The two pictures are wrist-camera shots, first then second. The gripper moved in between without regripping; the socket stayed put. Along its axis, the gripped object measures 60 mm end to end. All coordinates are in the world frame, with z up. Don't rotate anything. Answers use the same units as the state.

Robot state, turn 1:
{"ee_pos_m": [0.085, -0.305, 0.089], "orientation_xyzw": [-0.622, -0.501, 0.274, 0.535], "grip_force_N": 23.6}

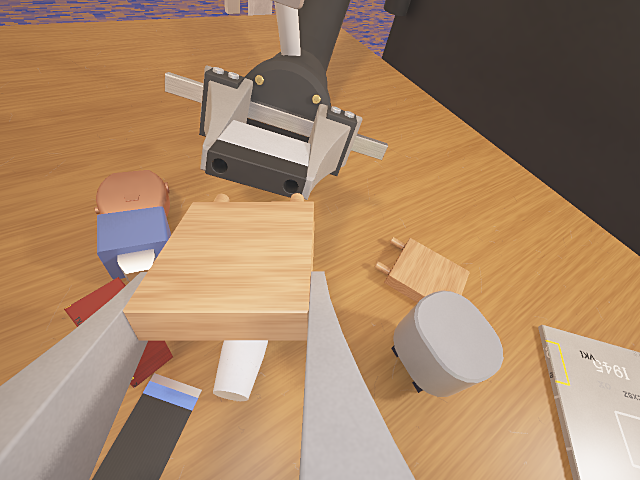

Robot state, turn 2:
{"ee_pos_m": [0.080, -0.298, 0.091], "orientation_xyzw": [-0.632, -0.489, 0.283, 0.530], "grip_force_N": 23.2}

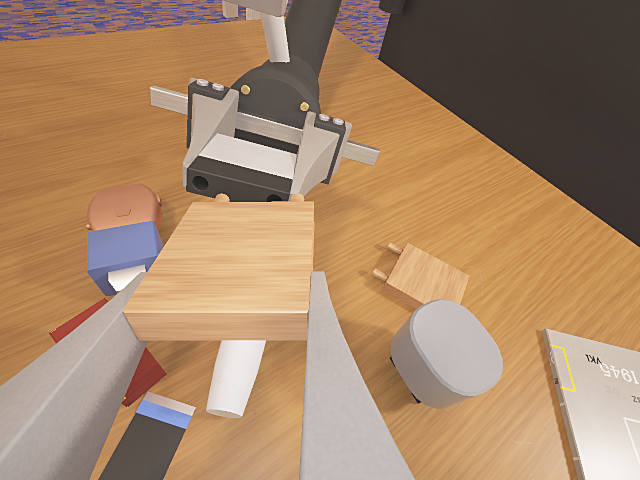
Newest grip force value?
23.2 N

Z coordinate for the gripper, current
0.091 m
